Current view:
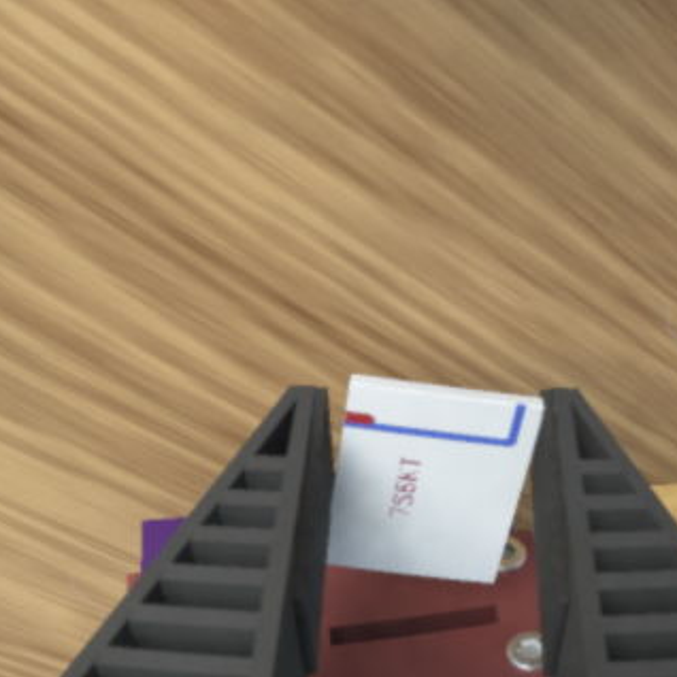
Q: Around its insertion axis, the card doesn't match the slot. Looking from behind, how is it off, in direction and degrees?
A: Clockwise by 10.4°
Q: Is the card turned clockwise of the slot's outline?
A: Yes.
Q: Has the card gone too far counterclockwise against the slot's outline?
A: No
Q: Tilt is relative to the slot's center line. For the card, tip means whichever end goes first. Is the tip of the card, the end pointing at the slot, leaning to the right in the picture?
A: No
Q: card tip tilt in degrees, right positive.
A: -9.3
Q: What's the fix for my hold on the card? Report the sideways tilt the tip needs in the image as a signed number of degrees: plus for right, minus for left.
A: 9.3°
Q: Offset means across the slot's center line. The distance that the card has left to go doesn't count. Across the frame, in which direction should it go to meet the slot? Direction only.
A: right
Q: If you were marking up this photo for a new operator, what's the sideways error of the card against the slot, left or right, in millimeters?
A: Left, 1 mm
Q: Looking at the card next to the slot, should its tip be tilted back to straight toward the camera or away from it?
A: Its tip should be tilted back away from the camera.
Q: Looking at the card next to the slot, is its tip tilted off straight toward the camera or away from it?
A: Its tip is tilted off toward the camera.
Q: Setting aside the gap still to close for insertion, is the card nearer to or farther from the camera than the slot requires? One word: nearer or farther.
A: farther
